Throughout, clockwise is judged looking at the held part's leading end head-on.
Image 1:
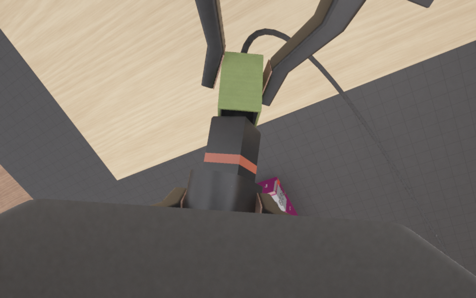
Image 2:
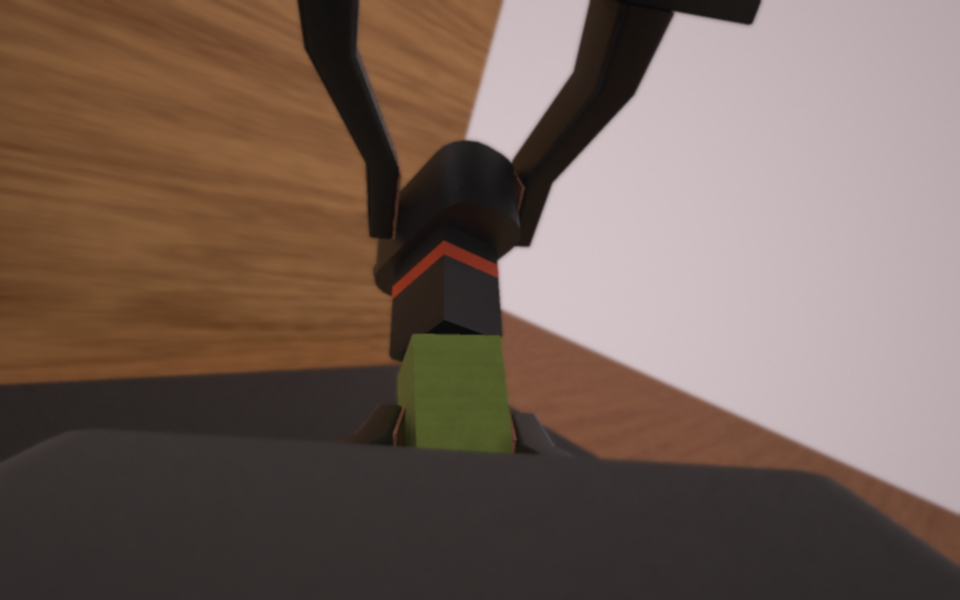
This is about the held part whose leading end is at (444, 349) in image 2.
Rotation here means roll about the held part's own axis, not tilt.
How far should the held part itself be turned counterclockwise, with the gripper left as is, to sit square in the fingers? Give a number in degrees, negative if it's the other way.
+25
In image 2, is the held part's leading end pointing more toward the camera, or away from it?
Toward
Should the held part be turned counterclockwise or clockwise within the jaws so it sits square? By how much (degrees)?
25 deg counterclockwise
